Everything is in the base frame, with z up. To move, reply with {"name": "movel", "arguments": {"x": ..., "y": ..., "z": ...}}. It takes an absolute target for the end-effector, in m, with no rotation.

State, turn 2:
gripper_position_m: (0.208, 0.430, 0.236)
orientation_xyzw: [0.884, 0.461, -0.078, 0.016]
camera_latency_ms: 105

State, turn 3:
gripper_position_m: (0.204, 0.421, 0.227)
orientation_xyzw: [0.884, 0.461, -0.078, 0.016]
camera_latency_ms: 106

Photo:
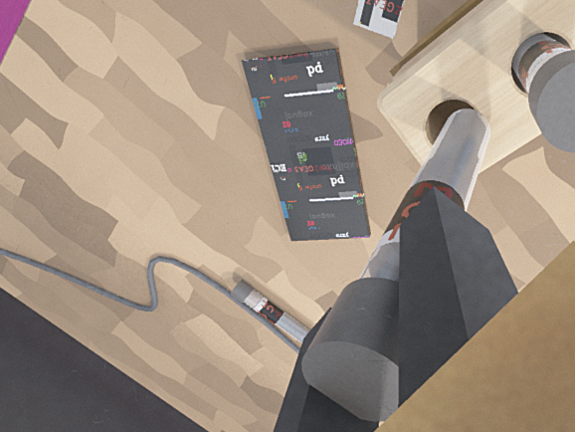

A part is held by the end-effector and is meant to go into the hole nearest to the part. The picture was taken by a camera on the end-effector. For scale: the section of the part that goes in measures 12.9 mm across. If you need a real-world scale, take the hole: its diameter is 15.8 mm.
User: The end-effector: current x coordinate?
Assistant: 0.204 m

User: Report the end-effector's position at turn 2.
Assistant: (0.208, 0.430, 0.236)

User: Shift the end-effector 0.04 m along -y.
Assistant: {"name": "movel", "arguments": {"x": 0.204, "y": 0.381, "z": 0.227}}
